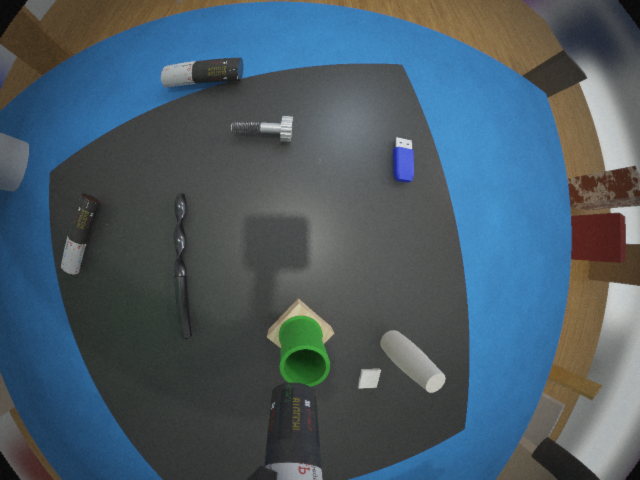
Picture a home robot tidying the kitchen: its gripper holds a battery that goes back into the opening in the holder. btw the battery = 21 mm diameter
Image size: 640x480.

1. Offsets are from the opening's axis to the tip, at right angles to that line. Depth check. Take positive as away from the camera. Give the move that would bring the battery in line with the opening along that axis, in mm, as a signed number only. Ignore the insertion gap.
-6.9
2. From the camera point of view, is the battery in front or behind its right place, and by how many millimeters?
Behind, 6.9 mm
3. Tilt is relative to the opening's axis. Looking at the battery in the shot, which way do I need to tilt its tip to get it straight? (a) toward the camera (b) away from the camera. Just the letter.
b
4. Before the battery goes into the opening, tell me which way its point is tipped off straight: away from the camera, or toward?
Toward
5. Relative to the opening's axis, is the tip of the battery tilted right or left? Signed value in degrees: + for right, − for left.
5
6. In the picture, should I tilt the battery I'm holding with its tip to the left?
Yes
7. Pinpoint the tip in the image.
[294, 395]
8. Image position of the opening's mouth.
[305, 367]
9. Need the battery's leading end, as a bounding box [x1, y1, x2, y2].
[271, 381, 316, 406]
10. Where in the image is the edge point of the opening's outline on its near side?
[303, 349]
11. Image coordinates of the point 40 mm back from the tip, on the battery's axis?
[292, 472]
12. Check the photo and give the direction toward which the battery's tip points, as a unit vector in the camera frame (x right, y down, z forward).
[-0.06, -0.30, 0.95]
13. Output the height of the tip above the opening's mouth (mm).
14.6 mm
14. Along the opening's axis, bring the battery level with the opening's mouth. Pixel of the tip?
[293, 379]
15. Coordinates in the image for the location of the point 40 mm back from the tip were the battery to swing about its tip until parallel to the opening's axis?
[298, 458]
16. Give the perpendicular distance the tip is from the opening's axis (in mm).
9.6 mm
